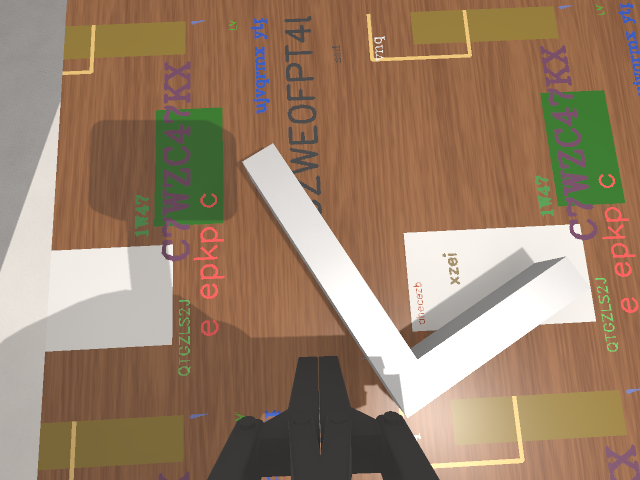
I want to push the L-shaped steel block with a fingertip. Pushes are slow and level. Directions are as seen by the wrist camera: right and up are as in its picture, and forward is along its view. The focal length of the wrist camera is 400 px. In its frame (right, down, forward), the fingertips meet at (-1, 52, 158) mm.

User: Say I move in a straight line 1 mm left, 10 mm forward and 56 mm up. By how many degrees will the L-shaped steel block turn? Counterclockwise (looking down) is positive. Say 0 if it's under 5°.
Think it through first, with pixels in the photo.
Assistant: The push goes from (318, 370) to (316, 229).
In the photo, it goes mostly up.
The center of mass is at (394, 292).
The push's line passes left of the center of mass.
Pushing up, left of the center of mass, turns it clockwise.
Answer: -15
